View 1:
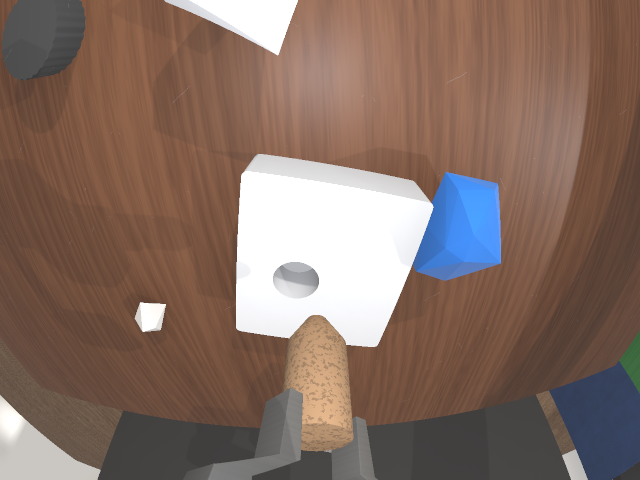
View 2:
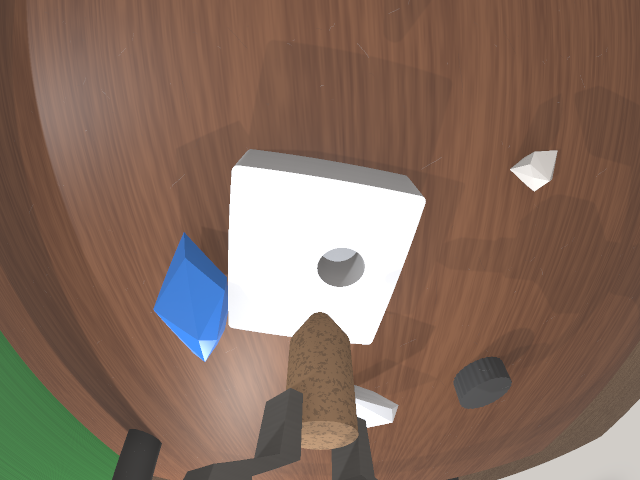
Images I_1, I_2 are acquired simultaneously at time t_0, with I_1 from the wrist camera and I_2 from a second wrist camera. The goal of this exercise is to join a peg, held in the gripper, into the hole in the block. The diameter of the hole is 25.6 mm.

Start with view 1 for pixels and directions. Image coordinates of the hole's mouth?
(295, 281)
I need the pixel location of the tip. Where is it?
(316, 322)
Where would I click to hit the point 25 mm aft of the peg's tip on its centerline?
(316, 366)
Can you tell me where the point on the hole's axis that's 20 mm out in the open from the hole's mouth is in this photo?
(293, 305)
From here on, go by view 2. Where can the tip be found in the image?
(319, 320)
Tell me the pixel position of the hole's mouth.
(341, 268)
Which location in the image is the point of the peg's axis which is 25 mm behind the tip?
(320, 364)
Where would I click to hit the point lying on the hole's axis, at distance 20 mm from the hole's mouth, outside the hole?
(343, 292)
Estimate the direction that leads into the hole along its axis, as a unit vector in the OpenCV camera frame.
[0.00, -0.52, 0.85]
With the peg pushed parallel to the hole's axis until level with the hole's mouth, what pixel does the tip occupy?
(319, 273)
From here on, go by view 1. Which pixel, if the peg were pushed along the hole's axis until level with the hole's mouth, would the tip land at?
(317, 275)
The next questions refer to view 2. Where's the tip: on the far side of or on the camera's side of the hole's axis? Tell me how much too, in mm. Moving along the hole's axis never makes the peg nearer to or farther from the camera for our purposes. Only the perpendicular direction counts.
2.8 mm to the far side
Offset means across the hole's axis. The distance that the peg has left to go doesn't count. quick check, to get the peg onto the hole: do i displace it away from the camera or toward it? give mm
toward the camera, 2.8 mm
